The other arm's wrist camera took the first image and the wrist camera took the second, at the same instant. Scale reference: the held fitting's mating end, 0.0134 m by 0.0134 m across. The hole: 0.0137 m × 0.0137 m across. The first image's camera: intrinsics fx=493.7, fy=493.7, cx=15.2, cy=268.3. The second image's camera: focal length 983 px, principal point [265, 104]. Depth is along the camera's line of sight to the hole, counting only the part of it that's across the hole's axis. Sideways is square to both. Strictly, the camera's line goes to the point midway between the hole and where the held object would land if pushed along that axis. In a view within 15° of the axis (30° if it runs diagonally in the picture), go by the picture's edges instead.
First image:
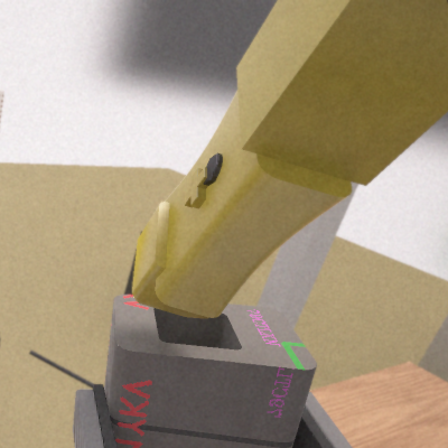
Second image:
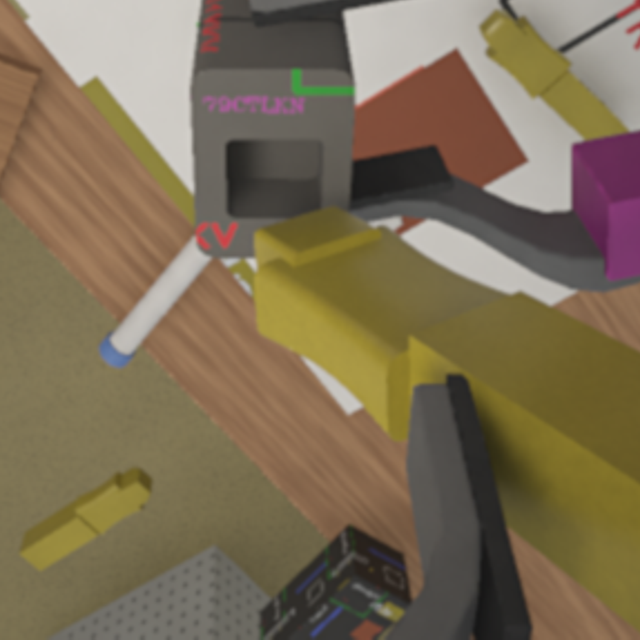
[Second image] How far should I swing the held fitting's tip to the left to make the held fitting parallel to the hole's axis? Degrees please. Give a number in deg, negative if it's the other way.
-31.3

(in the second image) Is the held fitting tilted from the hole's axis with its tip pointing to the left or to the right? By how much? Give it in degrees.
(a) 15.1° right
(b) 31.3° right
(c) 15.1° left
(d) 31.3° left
d

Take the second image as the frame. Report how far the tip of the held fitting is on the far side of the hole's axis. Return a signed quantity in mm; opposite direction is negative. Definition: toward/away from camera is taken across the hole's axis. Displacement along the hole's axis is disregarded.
+6.7

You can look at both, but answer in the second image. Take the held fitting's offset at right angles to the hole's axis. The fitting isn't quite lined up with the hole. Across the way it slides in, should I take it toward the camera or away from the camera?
toward

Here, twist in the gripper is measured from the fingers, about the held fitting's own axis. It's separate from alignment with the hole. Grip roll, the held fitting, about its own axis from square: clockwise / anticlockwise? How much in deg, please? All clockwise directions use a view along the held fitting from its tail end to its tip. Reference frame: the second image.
anticlockwise, 4.7°

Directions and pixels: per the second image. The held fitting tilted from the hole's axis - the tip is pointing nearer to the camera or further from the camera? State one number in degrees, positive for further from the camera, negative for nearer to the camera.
+15.4

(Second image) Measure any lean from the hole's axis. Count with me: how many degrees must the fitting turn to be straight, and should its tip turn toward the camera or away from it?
15.4 degrees, toward the camera.
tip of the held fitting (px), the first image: [164, 286]
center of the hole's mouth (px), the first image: [194, 326]
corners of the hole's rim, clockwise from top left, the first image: [152, 306], [225, 313], [243, 350], [159, 341]
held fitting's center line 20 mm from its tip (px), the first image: [223, 213]
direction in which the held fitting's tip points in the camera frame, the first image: [-0.17, 0.55, 0.82]
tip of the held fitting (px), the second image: [286, 253]
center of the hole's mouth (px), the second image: [274, 179]
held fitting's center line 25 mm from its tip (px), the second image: [400, 326]
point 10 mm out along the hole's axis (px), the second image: [274, 223]
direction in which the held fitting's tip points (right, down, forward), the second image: [-0.51, -0.22, 0.83]
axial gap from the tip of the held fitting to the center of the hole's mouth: 8.1 mm
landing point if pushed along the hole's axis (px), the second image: [285, 217]
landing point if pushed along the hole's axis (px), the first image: [157, 327]

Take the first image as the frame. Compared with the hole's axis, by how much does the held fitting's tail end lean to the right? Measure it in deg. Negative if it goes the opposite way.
+19.7

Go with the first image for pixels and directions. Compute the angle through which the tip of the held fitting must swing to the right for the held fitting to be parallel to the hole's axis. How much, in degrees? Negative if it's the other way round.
+19.7
